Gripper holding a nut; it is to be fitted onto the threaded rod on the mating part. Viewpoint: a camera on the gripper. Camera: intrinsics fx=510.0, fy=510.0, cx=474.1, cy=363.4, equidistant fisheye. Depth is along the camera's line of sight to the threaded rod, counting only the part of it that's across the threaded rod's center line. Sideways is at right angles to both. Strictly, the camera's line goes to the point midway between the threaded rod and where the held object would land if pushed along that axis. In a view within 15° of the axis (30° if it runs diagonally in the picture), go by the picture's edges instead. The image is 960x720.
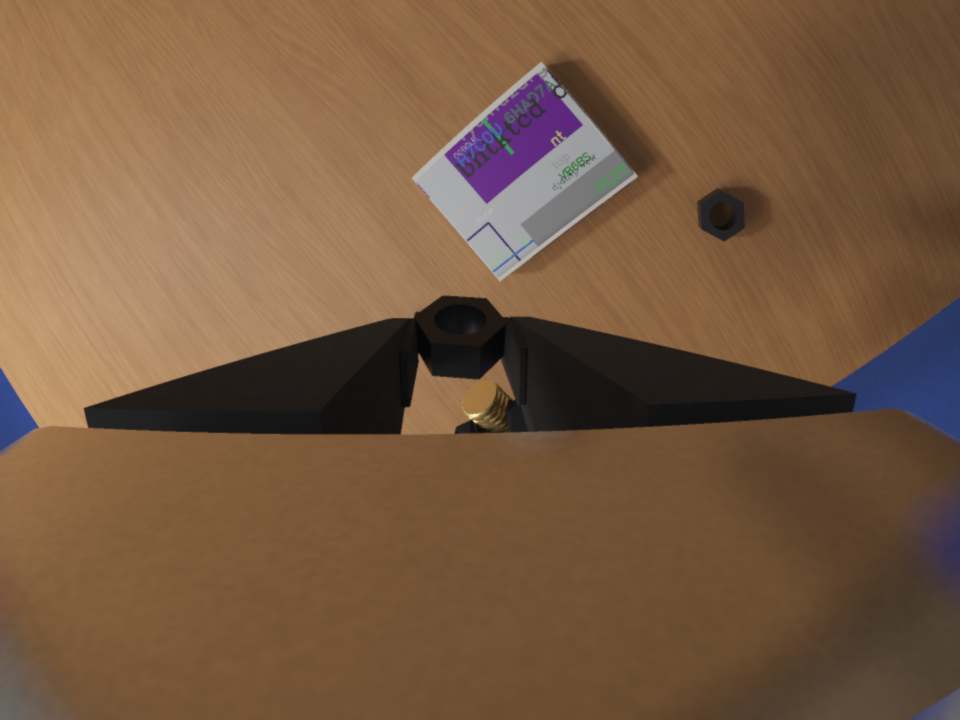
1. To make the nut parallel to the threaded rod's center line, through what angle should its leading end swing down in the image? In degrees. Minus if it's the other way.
-33.5

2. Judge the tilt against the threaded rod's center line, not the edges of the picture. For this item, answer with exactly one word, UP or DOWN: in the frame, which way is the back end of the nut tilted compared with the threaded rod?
UP

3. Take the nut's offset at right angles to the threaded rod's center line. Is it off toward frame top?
Yes

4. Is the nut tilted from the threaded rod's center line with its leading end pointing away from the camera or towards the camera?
away

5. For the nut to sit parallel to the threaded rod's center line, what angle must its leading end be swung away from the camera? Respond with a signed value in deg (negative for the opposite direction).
-16.1
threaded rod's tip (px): (479, 397)
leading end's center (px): (460, 352)
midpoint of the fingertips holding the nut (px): (459, 339)
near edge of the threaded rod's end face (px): (488, 406)
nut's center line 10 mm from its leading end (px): (460, 328)
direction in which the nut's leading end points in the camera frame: [-0.02, 0.75, 0.66]
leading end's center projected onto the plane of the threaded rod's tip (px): (493, 383)
